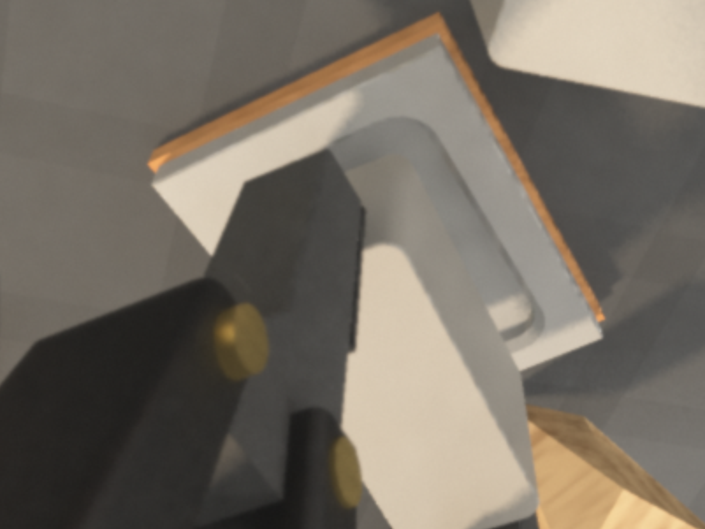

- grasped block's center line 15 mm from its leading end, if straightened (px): x=414, y=378
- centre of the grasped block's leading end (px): x=408, y=292

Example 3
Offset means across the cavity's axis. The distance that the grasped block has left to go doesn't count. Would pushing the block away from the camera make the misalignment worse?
Yes
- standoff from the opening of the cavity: 5.3 mm
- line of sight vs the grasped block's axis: 40°
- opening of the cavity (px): x=414, y=263

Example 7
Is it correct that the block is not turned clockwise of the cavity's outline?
No
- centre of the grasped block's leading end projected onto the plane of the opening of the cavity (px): x=406, y=267
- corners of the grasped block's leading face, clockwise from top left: x=281, y=196, x=404, y=147, x=526, y=383, x=411, y=420

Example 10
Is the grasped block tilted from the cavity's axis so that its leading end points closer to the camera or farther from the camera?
farther

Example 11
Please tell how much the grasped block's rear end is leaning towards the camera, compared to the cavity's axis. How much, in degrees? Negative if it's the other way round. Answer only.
7

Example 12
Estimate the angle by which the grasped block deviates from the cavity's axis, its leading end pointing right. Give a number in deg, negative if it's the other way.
5

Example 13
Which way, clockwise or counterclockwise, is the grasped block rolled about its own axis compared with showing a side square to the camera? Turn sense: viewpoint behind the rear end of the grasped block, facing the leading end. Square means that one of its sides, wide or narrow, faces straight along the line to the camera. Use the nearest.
counterclockwise
